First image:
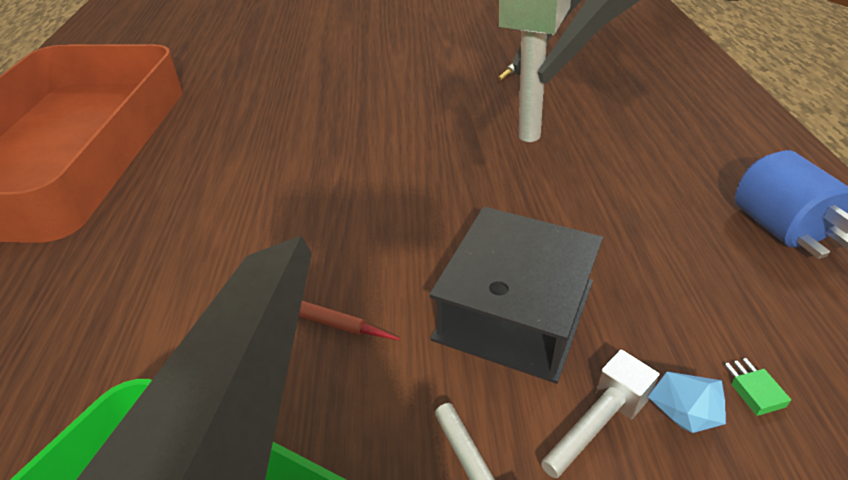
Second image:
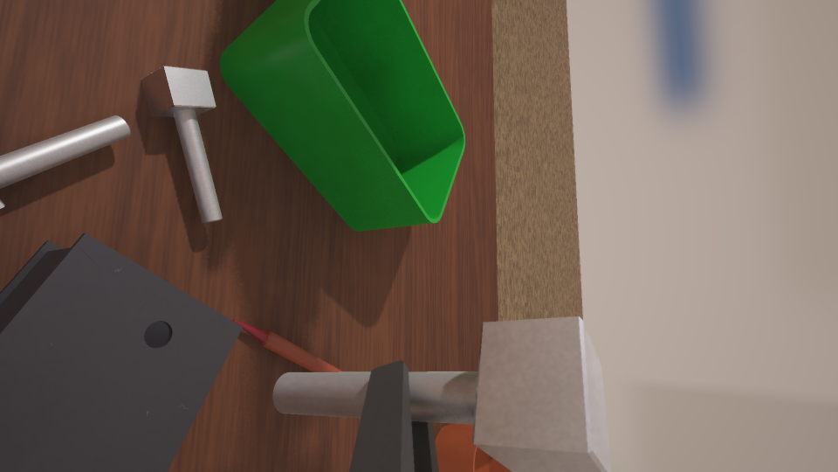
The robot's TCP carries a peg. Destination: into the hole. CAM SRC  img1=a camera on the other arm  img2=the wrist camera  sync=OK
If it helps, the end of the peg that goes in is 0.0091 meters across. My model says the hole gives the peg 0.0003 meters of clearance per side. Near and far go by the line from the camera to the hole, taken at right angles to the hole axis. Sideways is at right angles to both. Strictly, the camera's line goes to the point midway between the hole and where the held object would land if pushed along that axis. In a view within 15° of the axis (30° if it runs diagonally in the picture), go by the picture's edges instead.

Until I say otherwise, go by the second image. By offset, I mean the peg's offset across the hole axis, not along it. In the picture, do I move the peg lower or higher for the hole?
Move it higher in the picture.
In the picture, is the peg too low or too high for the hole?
It's too low in the picture.
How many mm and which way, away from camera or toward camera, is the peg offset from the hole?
7.2 mm toward the camera.
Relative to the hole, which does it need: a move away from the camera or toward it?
away
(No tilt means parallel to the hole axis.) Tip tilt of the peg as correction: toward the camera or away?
As correction, the tip should be tilted 3° away from the camera.
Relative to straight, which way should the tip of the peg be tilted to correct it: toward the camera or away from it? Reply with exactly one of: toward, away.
away
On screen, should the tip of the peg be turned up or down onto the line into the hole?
up
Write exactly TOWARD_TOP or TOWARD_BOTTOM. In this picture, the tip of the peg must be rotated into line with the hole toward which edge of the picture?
TOWARD_TOP
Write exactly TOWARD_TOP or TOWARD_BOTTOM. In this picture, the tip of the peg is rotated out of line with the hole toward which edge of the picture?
TOWARD_BOTTOM
